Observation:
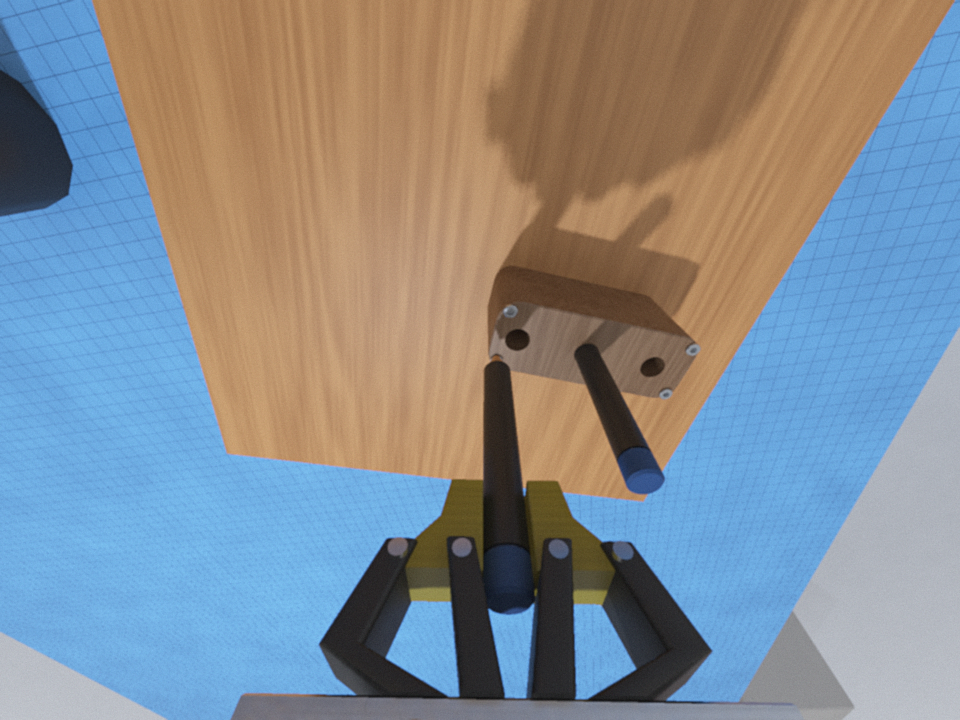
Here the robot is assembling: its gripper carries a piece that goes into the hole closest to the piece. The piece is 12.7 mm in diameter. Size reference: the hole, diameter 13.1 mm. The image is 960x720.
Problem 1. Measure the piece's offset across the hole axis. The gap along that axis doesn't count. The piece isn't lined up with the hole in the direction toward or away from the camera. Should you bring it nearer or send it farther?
Nearer
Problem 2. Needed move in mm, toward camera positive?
1.6 mm
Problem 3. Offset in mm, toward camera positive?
-1.6 mm
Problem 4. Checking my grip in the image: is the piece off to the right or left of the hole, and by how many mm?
Left, 11.6 mm
